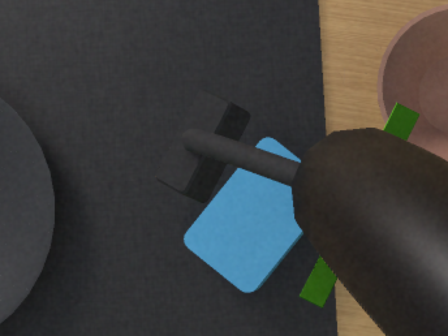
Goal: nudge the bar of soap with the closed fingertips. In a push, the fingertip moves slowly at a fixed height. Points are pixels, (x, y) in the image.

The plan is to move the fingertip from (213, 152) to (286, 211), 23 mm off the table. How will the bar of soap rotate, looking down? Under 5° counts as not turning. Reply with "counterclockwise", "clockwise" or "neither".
clockwise
